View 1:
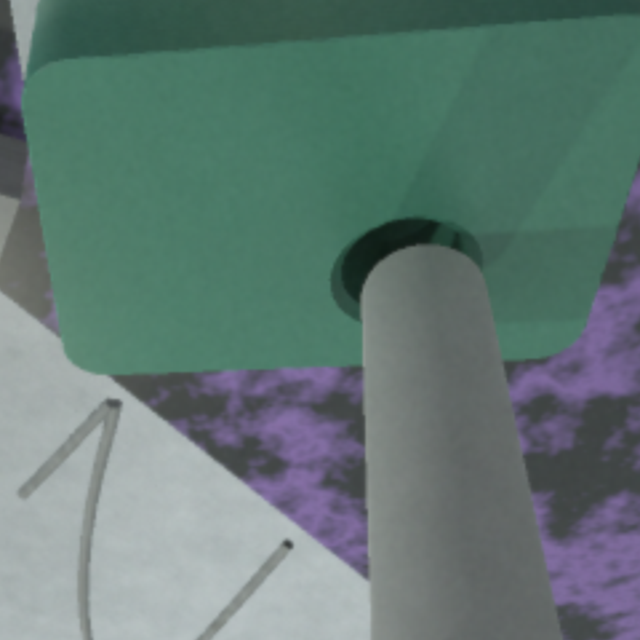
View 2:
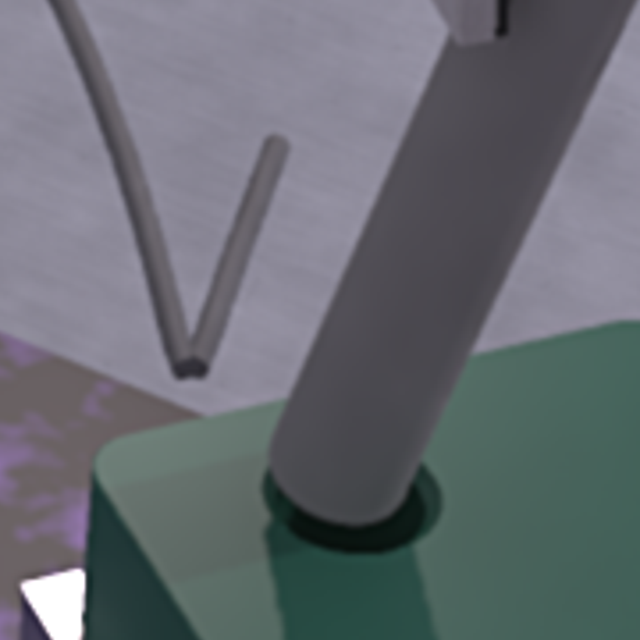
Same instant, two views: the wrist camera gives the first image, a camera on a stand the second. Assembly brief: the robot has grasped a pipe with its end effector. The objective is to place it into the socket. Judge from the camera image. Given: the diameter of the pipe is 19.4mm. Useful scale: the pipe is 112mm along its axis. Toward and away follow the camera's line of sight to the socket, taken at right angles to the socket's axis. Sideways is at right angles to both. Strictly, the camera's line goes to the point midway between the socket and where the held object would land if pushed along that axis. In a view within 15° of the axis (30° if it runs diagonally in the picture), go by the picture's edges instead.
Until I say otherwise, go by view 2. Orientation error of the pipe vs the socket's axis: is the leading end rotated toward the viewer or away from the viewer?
away

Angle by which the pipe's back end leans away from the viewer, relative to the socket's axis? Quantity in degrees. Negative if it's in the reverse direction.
-7

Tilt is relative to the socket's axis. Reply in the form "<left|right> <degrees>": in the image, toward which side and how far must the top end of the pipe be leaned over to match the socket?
left 12

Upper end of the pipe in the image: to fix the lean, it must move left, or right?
left
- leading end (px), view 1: (423, 298)
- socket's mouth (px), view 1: (405, 275)
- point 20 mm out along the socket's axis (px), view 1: (425, 361)
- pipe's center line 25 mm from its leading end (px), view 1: (433, 385)
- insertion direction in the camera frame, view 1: [0.07, -0.74, 0.67]
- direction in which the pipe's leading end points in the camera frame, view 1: [0.21, -0.58, 0.79]
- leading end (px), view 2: (337, 466)
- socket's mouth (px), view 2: (352, 494)
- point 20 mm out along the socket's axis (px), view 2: (366, 379)
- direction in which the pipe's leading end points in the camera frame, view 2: [-0.26, 0.72, 0.65]
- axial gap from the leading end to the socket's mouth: 4.6 mm
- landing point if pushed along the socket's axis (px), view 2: (333, 493)
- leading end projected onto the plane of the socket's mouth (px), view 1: (418, 279)

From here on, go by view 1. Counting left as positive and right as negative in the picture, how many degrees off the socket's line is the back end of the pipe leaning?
3°

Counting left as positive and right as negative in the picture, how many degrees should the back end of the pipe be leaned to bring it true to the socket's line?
-3°
